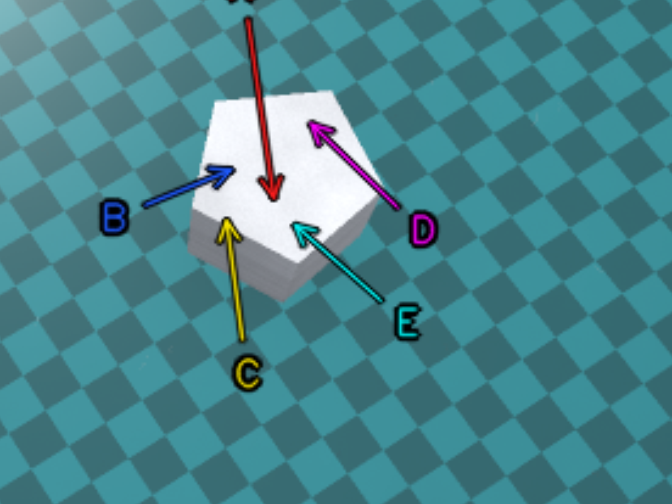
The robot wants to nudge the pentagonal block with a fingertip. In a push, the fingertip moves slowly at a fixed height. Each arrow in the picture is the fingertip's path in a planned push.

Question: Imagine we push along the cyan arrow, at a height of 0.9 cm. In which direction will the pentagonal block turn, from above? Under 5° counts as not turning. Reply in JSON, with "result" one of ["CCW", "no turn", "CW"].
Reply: {"result": "no turn"}
